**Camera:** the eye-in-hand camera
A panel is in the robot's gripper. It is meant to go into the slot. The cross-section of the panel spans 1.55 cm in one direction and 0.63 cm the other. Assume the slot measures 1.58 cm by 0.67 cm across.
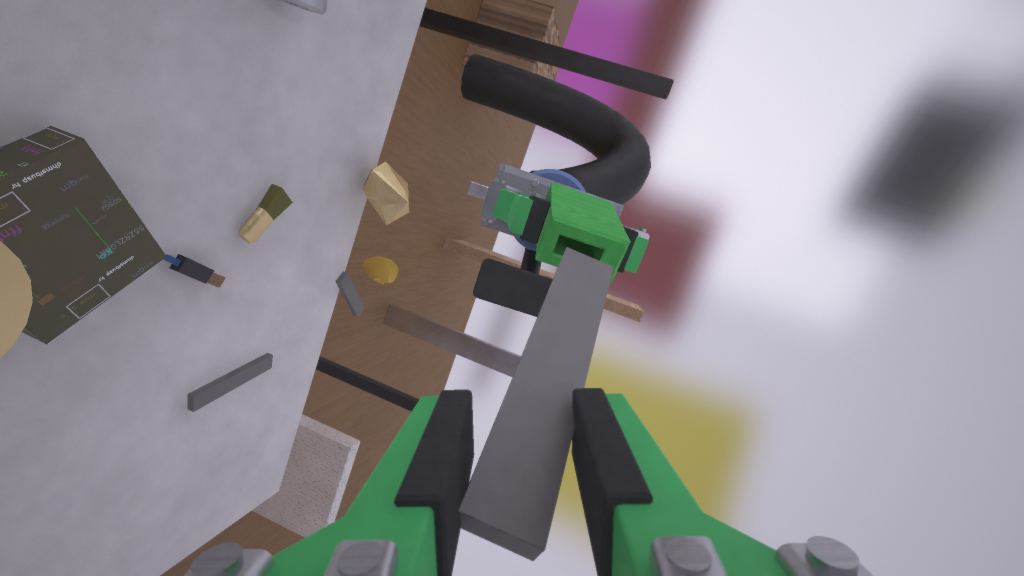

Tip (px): (586, 264)
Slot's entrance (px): (578, 252)
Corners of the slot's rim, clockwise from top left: (559, 235), (604, 250), (597, 268), (552, 253)
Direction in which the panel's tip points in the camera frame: [0.29, -0.60, 0.74]
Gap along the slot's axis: 10 mm
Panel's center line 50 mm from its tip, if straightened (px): (604, 355)
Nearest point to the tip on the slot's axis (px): (580, 263)
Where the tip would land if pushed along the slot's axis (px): (584, 252)
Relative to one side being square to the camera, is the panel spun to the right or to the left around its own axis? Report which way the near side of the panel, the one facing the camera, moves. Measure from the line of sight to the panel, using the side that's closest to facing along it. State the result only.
Right
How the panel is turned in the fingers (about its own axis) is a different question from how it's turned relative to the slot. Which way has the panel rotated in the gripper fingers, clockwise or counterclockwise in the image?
Clockwise
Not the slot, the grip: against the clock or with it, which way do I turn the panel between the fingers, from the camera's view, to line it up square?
against
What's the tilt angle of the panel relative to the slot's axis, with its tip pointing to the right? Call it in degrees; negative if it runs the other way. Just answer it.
16.1
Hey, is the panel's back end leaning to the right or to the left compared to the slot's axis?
Left
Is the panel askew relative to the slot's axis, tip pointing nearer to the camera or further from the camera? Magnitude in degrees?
Nearer, 9.3 degrees
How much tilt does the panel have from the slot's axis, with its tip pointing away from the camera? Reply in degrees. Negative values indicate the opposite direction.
-9.3
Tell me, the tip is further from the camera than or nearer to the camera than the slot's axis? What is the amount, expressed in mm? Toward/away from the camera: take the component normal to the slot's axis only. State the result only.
Further, 1 mm
